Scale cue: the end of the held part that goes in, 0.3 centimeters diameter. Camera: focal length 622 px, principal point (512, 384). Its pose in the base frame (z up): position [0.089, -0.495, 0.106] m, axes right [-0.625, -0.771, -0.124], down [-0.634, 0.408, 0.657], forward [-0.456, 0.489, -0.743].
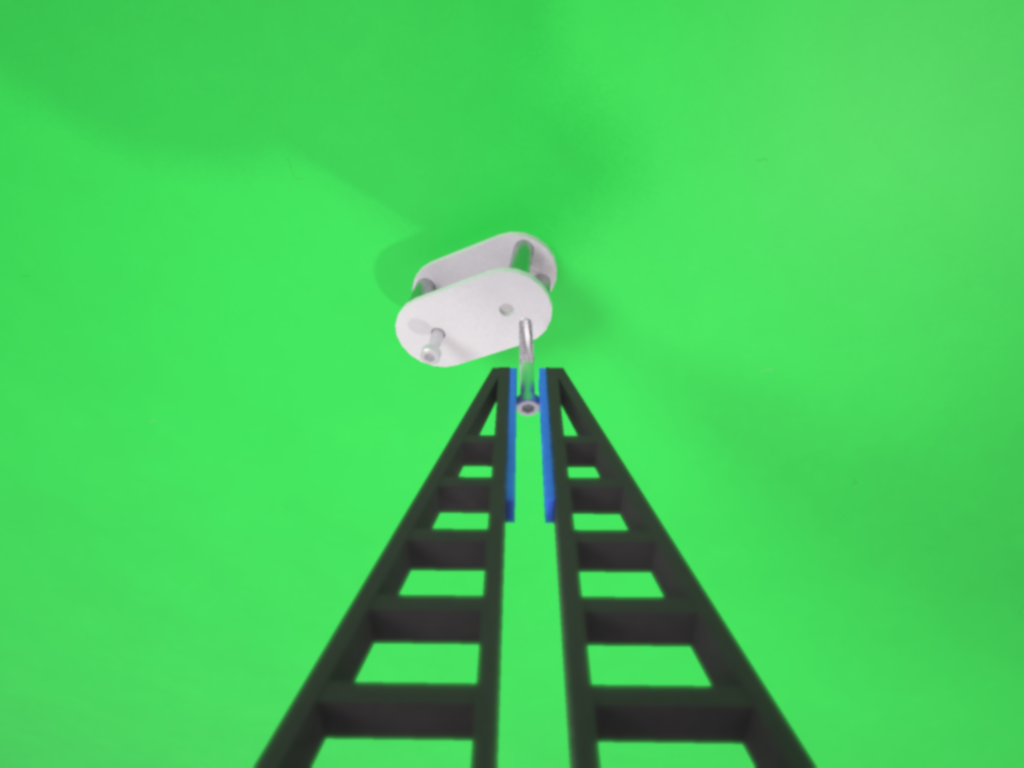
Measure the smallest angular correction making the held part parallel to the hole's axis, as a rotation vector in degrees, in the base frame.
[-4, 7, 0]

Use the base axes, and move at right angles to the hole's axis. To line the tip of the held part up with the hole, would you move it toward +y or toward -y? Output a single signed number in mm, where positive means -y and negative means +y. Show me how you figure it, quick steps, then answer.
Move to the right ≈ -4.6 mm, along [-0.75, -0.66, 0.00]
Move further from the camera ≈ 2.4 mm, along [-0.66, 0.75, 0.00]
y: -4.6 × -0.66 + 2.4 × 0.75 = 4.8 mm
=> -4.8

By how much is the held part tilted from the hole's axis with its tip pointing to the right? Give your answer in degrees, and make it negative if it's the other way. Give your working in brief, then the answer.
Tip at (525, 322)
20 mm back along its center line: (527, 387)
If it were straight, that would be at (514, 383)
The difference has a component of 13.8 px to the right
At about 5.16 px/mm, that's 13.8 / 5.16 = 2.7 mm
Its rear end leans asin(2.7 / 20) = 8° that way, so its tip points to the left
=> -8

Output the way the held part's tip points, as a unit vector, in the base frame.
[0.12, 0.07, -0.99]

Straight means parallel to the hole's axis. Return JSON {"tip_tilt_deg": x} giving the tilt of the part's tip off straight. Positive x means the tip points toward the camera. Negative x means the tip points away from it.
{"tip_tilt_deg": 2}

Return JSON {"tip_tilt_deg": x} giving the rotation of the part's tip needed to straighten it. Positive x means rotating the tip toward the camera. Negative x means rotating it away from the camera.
{"tip_tilt_deg": -2}

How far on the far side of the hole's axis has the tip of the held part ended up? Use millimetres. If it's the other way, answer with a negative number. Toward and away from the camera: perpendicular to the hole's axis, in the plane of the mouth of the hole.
-2.4

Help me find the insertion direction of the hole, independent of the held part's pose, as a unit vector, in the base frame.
[0.00, 0.00, -1.00]

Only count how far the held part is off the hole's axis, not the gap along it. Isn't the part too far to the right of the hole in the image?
Yes

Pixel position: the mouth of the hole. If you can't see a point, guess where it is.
(506, 310)

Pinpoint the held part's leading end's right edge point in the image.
(532, 323)

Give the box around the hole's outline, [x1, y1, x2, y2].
[499, 303, 514, 316]

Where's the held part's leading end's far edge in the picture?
(524, 328)

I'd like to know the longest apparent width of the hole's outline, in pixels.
15 px

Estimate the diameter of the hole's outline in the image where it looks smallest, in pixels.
13 px

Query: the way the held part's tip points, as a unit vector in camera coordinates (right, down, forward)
[0.00, -0.70, 0.71]

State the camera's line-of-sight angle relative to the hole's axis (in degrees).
35°

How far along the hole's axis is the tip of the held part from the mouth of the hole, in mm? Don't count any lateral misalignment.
6.6 mm

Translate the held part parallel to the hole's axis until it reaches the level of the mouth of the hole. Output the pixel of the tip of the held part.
(528, 305)
